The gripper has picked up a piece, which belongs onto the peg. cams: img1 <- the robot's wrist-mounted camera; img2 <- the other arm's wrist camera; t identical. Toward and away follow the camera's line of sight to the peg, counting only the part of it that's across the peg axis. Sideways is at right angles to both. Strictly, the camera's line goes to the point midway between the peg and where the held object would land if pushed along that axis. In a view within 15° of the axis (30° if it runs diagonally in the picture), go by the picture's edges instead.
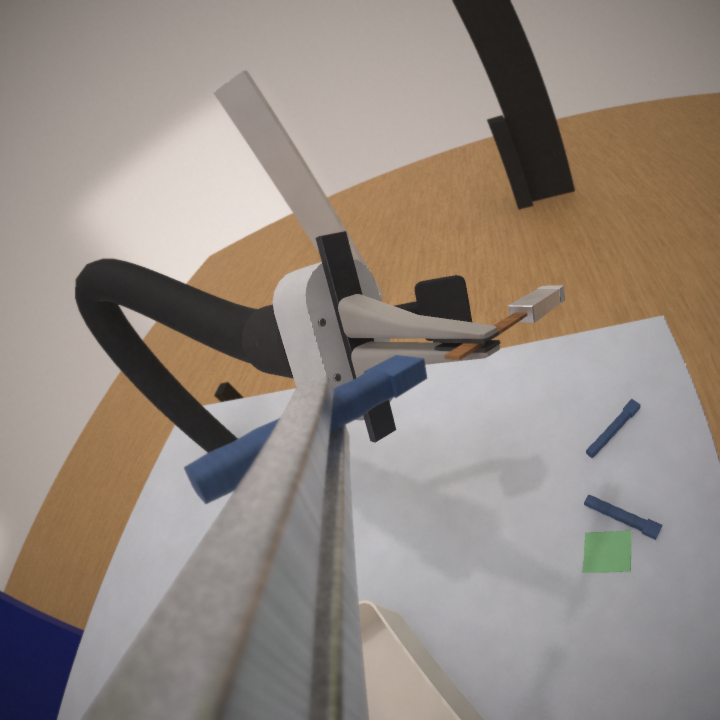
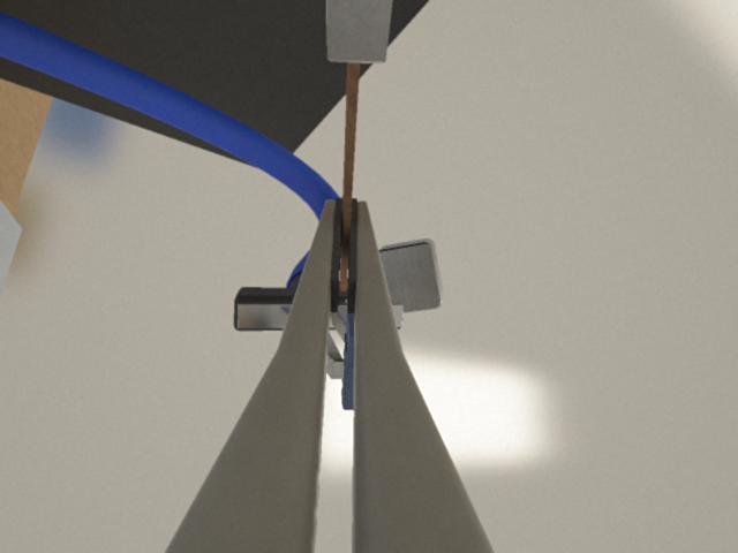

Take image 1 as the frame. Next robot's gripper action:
Shift the piece 5 mm toward the bottom of the picture and 4 mm further from the camera. Then slide it straight on.
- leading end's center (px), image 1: [411, 366]
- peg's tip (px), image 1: [451, 357]
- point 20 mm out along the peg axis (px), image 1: [421, 376]
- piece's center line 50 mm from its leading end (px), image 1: [293, 432]
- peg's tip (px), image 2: [343, 281]
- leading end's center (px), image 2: [358, 320]
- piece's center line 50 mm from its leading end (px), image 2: [352, 377]
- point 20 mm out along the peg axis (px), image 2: [341, 316]
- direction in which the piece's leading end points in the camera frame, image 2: [0.08, -0.61, -0.79]
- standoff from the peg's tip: 26 mm
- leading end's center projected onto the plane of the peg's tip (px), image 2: [363, 277]
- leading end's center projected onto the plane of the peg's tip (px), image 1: [452, 342]
